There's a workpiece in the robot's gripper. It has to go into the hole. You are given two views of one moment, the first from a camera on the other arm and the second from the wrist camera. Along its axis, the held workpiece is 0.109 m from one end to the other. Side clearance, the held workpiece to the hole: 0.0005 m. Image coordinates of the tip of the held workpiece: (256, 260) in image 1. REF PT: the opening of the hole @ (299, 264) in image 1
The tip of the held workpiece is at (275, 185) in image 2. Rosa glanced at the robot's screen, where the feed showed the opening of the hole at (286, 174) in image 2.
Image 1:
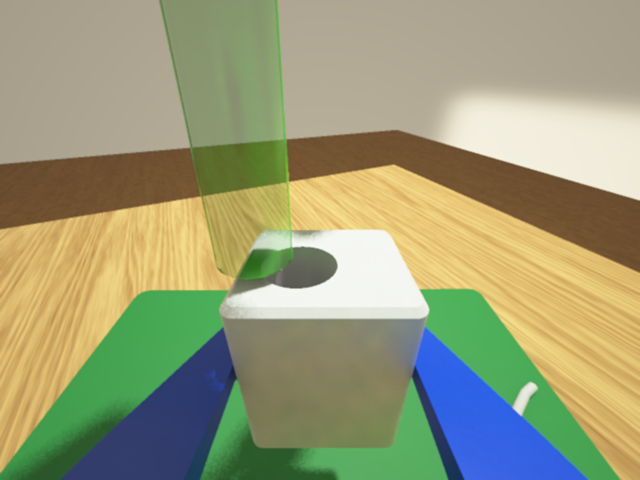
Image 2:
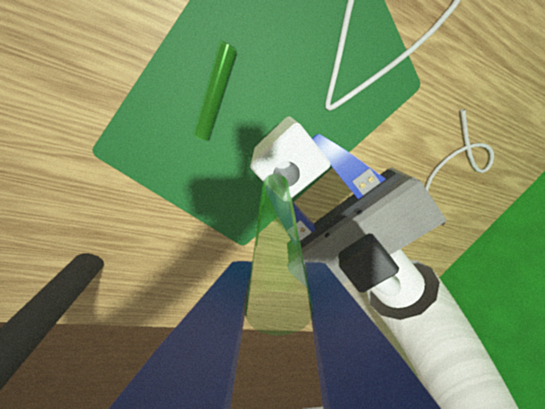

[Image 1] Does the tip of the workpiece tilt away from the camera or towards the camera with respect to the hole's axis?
Towards

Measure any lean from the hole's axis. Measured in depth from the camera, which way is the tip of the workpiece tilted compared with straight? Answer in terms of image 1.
Toward the camera
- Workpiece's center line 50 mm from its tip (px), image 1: (224, 21)
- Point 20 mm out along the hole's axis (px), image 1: (296, 193)
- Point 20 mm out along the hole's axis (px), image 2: (289, 184)
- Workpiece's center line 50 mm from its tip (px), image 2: (276, 217)
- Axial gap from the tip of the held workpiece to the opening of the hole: 2 mm
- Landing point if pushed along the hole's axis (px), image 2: (275, 184)
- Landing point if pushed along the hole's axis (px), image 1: (256, 265)
